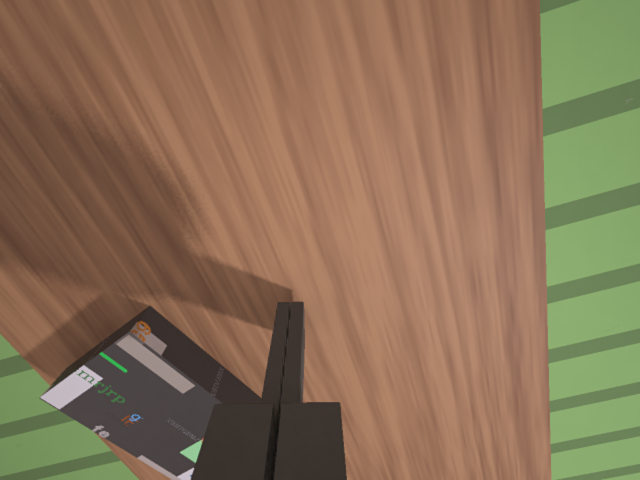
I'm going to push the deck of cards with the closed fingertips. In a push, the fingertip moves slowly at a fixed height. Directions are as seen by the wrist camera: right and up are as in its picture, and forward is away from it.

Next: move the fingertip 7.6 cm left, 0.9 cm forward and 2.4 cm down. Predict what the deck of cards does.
It slides, and turns counterclockwise by about 40° (seen from above).
